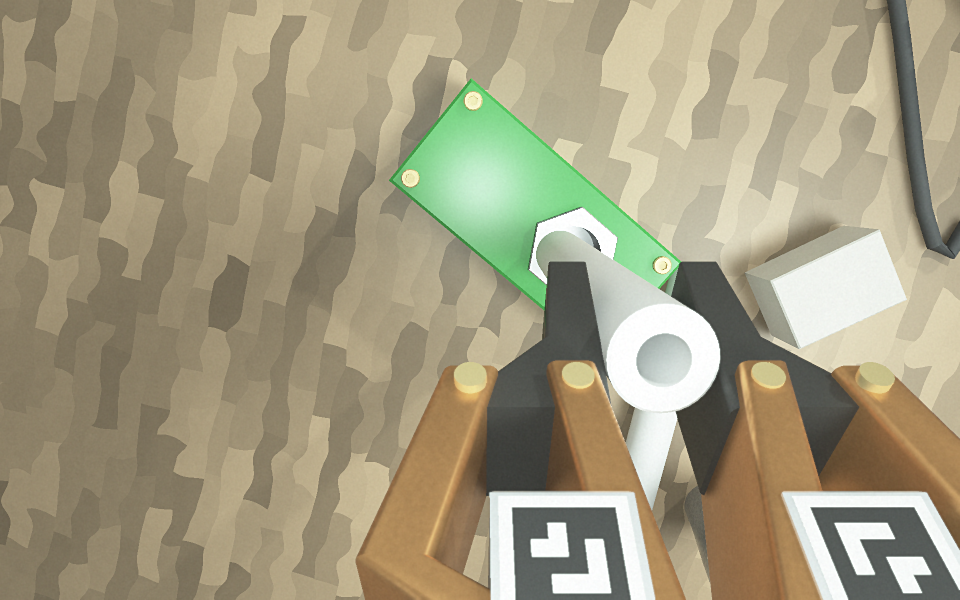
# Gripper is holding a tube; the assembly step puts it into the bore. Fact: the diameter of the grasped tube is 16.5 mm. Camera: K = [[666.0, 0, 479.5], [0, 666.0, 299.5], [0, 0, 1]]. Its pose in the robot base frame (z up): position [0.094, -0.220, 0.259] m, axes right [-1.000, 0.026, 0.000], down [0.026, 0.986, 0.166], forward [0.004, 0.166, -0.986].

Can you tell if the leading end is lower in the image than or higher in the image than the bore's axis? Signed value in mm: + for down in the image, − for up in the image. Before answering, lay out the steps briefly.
Leading end at (559, 254), bore at (573, 254)
Gap along the axis ≈ 0.3 mm
Pushed straight in, it lands at (559, 254)
Its miss has a component of 0.3 px down in the image
Scale that way ≈ 2.89 px/mm
Offset = 0.3 / 2.89 = 0.1 mm
=> 0.1
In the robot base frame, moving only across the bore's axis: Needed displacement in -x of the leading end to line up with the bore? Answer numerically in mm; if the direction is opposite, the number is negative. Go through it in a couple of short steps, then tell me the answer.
Move right ≈ 4.7 mm, along [-1.00, 0.03, 0.00]
Move down in the image ≈ -0.1 mm, along [0.03, 1.00, 0.00]
x: 4.7 × -1.0 + -0.1 × 0.03 = -4.7 mm
=> 4.7
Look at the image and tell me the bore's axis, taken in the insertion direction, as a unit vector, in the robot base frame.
[0.00, 0.00, -1.00]
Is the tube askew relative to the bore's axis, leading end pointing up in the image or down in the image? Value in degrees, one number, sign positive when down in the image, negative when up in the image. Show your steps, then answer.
Leading end at (559, 254)
50 mm back along its center line: (580, 275)
If it were straight, that would be at (581, 272)
The difference has a component of 2.9 px down in the image
At about 3.67 px/mm, that's 2.9 / 3.67 = 0.8 mm
Its rear end leans asin(0.8 / 50) = 1° that way, so its leading end points up in the image
=> -1
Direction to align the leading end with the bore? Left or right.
Right
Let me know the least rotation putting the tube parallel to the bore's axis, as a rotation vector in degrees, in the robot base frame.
[1, 0, 0]
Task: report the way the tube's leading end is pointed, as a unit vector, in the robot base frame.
[-0.01, -0.02, -1.00]
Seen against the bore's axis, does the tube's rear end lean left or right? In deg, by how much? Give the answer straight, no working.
0°
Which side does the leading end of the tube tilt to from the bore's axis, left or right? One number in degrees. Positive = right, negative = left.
0
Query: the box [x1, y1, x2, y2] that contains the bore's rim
[545, 226, 600, 281]
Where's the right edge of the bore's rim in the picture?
(600, 254)
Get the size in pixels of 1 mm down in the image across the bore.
2.9
